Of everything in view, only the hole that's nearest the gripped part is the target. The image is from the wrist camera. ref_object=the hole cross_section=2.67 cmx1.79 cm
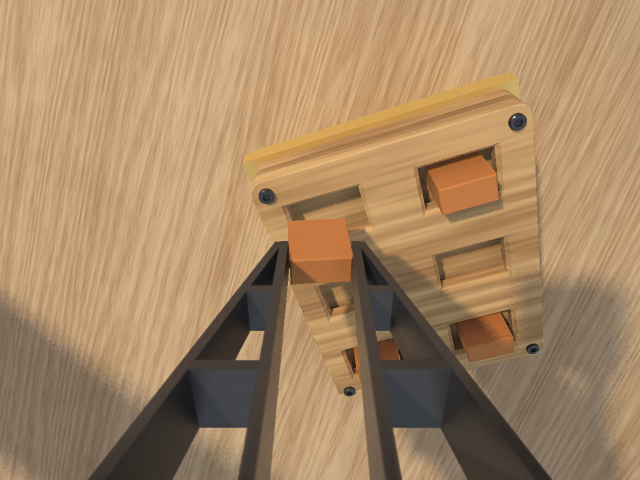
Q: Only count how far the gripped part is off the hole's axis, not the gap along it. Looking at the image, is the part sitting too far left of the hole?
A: Yes
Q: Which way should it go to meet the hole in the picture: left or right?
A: Right
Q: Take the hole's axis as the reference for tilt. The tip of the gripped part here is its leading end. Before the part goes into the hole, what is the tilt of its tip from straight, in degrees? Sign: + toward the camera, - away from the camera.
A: +5°
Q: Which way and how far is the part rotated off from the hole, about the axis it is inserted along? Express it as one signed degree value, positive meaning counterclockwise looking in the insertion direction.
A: -17°
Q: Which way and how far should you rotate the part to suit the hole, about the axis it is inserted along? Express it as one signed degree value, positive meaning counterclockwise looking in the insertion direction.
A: +17°
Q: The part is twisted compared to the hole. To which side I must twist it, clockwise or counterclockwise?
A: Counterclockwise
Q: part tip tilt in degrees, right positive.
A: -2
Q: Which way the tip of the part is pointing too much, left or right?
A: It points too much to the left.
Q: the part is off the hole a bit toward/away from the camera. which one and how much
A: toward, 2.4 mm
